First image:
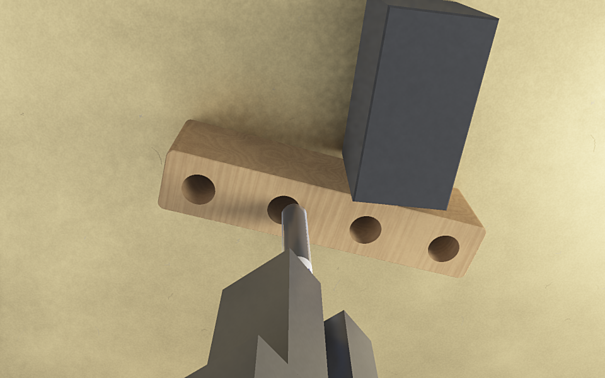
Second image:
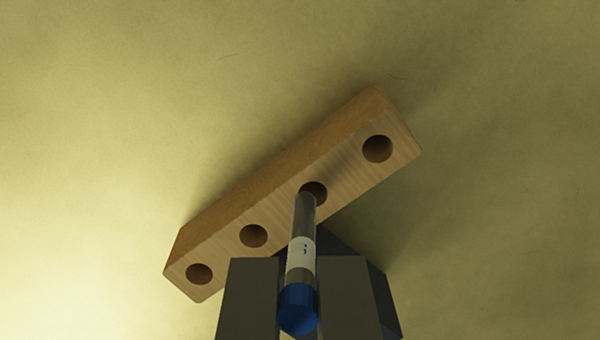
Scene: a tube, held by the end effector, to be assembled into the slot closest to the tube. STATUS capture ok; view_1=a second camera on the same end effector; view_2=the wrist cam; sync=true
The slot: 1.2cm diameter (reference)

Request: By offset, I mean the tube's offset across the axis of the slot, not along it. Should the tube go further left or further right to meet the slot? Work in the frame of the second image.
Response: right
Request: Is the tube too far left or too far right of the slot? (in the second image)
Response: left
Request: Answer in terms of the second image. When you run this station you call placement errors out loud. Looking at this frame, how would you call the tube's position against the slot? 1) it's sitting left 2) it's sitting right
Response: 1
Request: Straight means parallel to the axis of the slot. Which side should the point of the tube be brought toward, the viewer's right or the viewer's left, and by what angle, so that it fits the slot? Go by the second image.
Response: The viewer's left, 3°
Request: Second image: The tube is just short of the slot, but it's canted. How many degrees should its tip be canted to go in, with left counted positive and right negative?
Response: +3°
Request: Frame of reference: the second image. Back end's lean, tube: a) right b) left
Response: b
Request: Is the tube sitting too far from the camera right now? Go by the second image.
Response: Yes
